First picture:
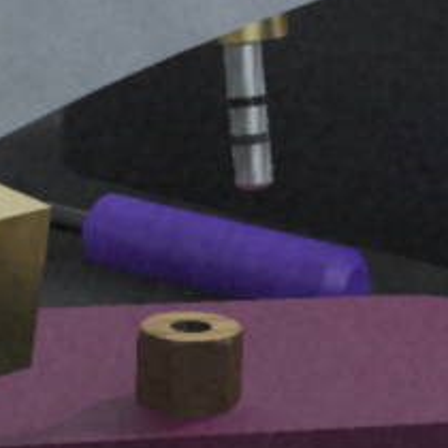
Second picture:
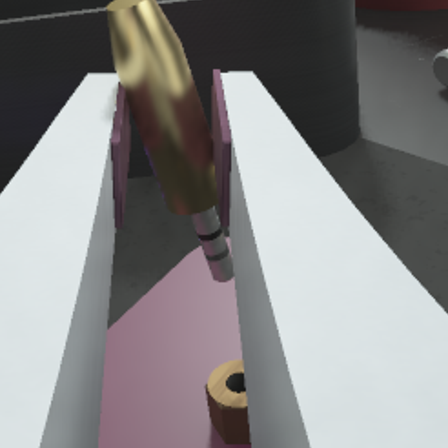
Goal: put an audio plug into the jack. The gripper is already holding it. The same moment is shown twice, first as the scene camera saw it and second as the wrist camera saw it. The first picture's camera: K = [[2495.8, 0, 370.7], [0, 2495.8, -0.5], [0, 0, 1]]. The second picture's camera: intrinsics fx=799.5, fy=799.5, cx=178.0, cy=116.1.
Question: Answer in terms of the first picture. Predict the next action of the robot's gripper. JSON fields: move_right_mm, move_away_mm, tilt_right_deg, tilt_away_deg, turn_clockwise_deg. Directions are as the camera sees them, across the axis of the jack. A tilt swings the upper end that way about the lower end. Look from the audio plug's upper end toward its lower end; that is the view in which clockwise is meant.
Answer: {"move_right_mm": -5.4, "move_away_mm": -6.8, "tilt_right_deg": 7, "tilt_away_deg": -6, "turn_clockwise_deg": 0}
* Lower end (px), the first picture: (254, 187)
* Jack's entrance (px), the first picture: (191, 326)
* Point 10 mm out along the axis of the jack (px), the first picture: (195, 220)
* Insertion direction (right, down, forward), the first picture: [-0.05, 0.99, 0.16]
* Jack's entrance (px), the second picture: (240, 382)
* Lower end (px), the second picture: (225, 276)
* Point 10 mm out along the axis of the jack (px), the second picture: (232, 325)
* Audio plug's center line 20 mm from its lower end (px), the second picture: (184, 158)
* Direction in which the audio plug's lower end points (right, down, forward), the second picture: [0.30, 0.86, 0.41]
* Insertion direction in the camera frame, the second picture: [0.13, 0.90, 0.42]
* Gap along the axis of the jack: 11.6 mm
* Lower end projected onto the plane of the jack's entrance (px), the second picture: (233, 340)
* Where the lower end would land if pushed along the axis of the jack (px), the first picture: (249, 307)
